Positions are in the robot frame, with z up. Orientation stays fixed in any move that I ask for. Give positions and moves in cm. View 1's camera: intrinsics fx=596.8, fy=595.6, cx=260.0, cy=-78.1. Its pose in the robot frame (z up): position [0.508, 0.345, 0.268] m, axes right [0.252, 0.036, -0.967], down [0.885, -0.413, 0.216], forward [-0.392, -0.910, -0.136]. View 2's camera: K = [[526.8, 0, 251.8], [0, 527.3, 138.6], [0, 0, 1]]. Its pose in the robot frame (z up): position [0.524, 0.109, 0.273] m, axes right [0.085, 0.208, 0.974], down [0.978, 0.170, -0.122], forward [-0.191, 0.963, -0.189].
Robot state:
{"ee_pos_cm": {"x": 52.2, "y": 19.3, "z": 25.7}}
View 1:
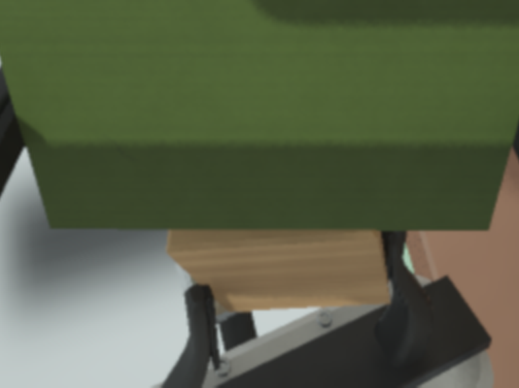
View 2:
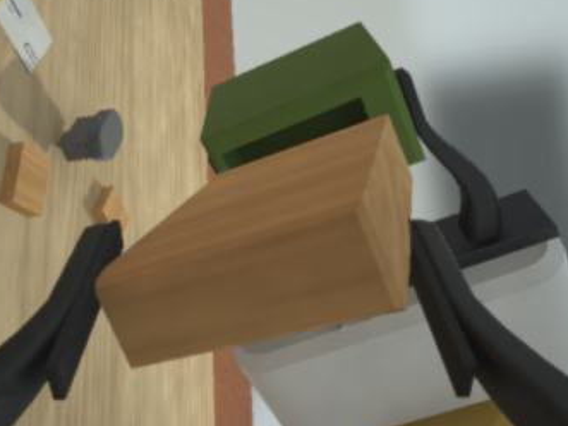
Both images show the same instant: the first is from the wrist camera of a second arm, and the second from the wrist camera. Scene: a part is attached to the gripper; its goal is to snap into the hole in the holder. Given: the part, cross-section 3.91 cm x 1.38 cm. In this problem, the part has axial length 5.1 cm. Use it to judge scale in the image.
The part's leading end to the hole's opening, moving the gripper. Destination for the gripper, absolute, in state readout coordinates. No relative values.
{"x": 51.2, "y": 22.1, "z": 25.2}

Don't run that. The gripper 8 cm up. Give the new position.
{"x": 52.2, "y": 19.3, "z": 33.7}
